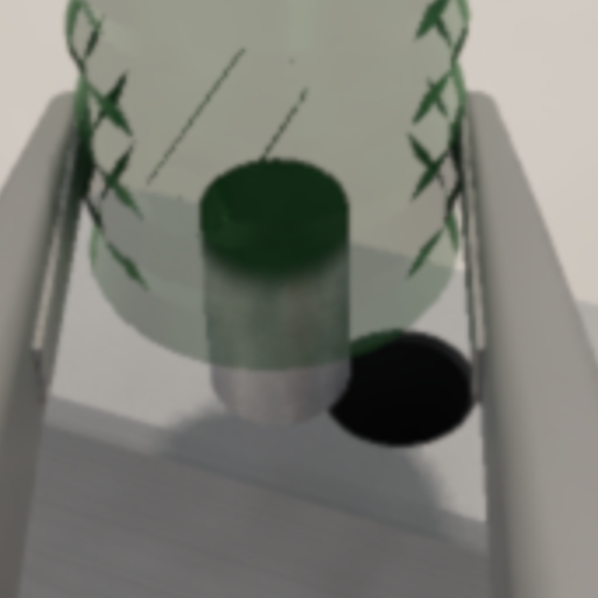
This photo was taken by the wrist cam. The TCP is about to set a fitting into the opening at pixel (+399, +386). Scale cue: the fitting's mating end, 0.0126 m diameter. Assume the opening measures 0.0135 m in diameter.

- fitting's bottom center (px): [279, 374]
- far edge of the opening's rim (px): [396, 334]
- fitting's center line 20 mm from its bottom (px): [274, 209]
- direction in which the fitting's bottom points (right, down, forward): [0.00, 0.80, 0.59]
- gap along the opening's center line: 7.8 mm
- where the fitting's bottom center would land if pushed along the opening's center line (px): [282, 433]

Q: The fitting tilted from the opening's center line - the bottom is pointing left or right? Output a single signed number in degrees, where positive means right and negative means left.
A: -1

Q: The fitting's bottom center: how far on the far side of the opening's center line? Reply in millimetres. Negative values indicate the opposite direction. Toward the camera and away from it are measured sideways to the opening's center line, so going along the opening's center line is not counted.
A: -5.4
